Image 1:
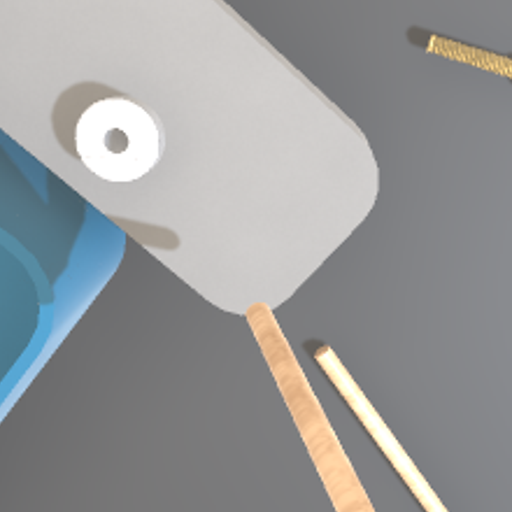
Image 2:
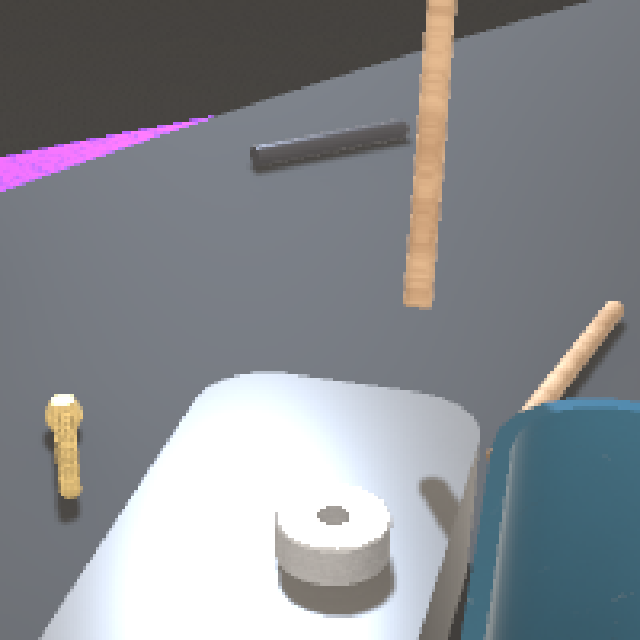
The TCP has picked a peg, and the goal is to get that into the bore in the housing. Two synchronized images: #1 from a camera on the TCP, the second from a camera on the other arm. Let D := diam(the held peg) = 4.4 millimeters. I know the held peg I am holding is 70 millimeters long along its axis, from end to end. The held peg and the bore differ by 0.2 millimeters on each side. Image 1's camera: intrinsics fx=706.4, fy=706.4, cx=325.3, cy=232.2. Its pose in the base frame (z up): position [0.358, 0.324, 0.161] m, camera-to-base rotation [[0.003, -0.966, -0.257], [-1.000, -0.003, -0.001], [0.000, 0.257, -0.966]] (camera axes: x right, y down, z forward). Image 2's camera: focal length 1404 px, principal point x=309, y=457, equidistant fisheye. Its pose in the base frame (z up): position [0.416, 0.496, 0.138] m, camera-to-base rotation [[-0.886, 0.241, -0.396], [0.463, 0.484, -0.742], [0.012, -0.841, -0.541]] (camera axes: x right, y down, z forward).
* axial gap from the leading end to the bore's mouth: 12.5 mm
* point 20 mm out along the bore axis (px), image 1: x=79, y=157
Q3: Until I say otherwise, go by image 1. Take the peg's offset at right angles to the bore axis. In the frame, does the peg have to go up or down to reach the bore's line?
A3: It has to go up in the frame.
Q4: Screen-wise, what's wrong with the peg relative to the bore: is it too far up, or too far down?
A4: It's too far down on the screen.
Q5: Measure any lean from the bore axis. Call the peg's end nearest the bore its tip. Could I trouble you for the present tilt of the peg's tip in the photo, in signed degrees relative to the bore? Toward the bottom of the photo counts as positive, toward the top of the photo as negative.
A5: -16°
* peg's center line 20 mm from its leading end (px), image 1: x=293, y=384
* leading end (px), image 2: x=417, y=307
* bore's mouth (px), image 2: x=333, y=515
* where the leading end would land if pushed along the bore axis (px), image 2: x=413, y=379
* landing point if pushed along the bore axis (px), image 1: x=262, y=287
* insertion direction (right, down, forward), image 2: [-0.01, 0.84, 0.54]
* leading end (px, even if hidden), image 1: x=256, y=310
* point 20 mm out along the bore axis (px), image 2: x=336, y=384
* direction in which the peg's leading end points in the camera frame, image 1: [-0.36, -0.49, 0.79]
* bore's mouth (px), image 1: x=116, y=141
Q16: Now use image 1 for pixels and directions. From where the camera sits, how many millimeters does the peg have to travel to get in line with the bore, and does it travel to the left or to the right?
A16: 26.5 mm, to the left
